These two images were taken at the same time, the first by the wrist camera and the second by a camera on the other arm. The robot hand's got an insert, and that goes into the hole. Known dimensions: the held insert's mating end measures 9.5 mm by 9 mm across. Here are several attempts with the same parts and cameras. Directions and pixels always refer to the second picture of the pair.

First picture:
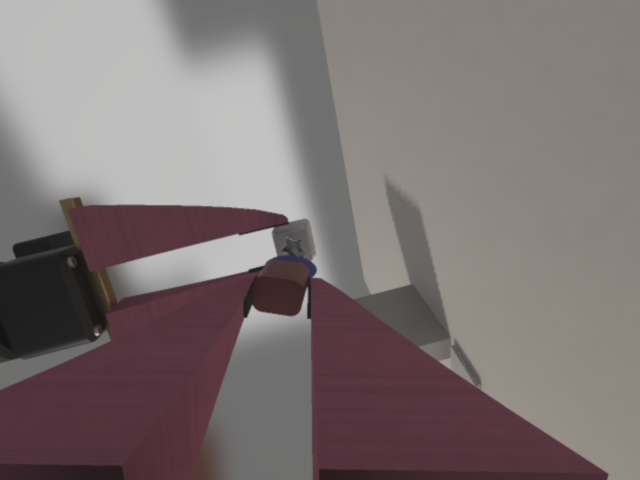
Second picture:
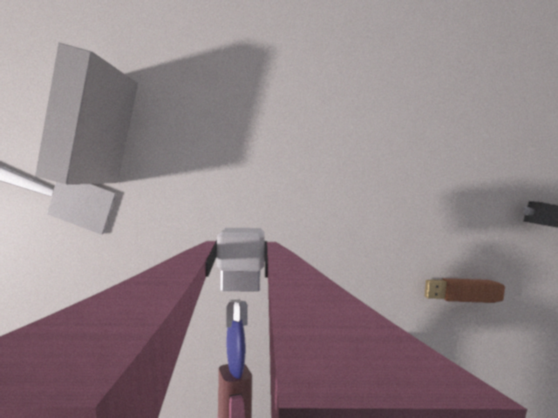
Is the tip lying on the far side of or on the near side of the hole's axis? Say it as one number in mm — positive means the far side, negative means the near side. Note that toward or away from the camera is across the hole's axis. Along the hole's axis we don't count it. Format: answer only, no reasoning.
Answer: 1.7
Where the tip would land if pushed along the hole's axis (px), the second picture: (236, 284)

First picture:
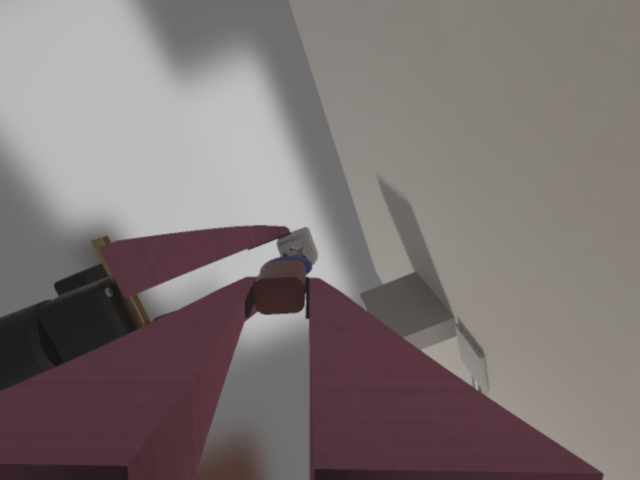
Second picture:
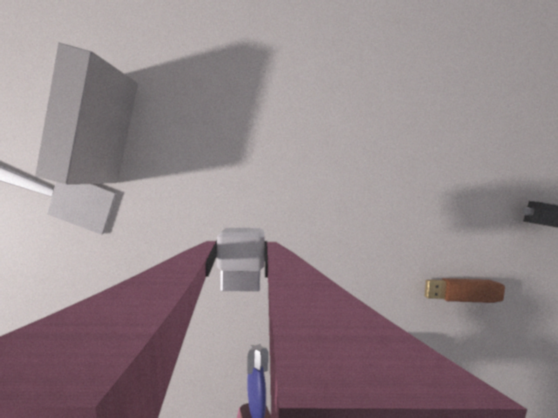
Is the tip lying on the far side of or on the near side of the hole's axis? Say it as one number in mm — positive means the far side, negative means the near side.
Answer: 0.1
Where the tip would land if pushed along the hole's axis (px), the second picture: (258, 285)

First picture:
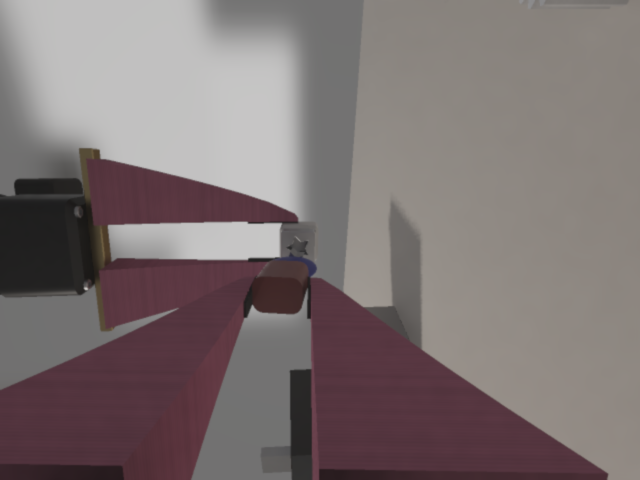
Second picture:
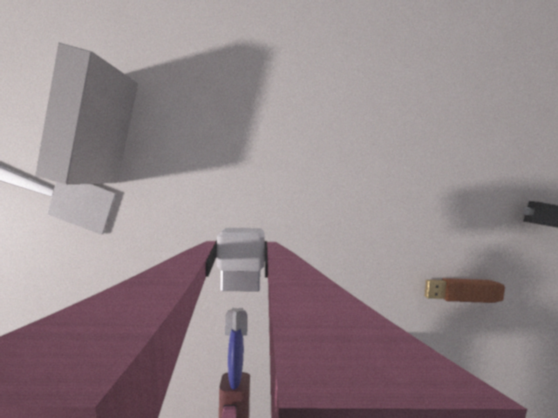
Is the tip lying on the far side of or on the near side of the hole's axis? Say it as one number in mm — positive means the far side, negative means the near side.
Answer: -0.4
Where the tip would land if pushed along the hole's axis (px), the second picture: (237, 285)

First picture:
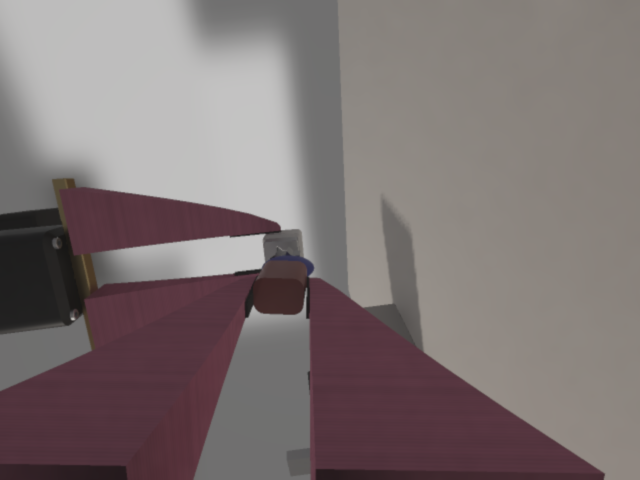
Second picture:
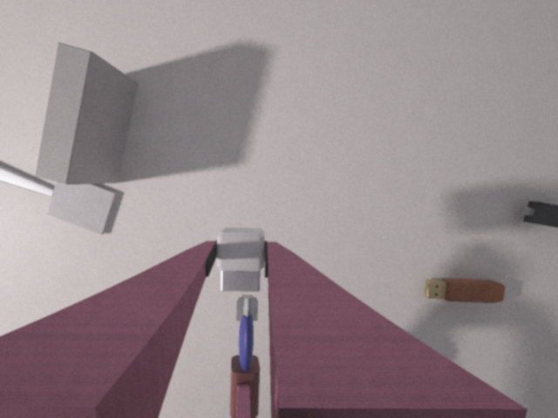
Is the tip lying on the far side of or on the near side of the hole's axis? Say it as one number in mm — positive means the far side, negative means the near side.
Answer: 5.3
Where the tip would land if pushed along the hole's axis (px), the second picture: (247, 282)

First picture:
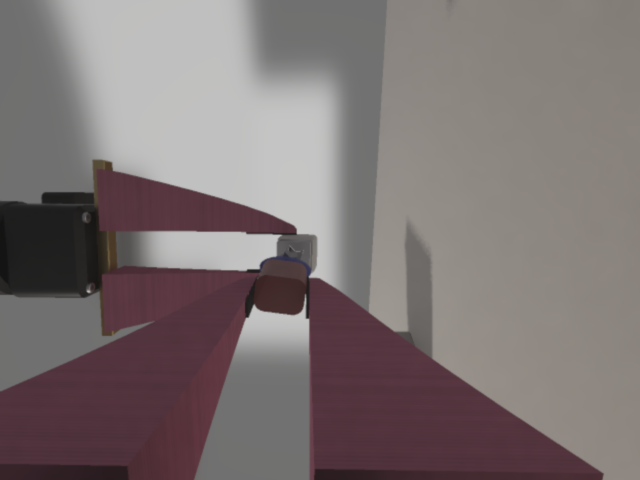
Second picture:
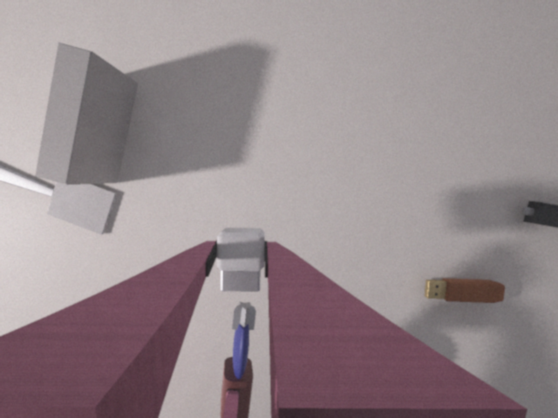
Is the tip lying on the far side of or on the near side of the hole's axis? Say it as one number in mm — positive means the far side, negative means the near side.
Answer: -1.3
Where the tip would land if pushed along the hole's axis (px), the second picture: (245, 286)

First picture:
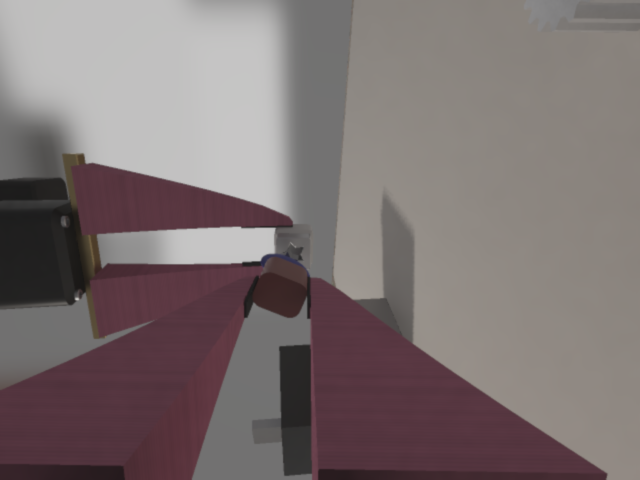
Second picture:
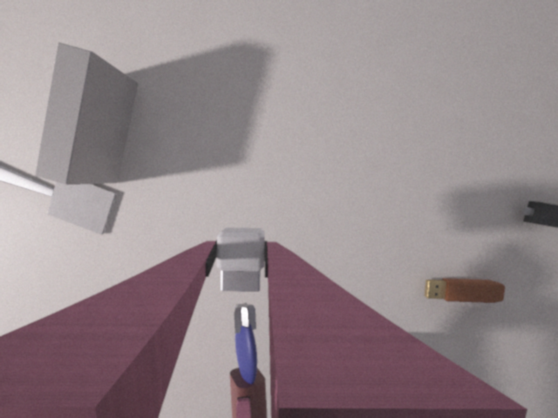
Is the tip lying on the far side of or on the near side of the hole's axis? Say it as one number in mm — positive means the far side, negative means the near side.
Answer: -2.6
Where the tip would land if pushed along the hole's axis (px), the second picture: (243, 287)
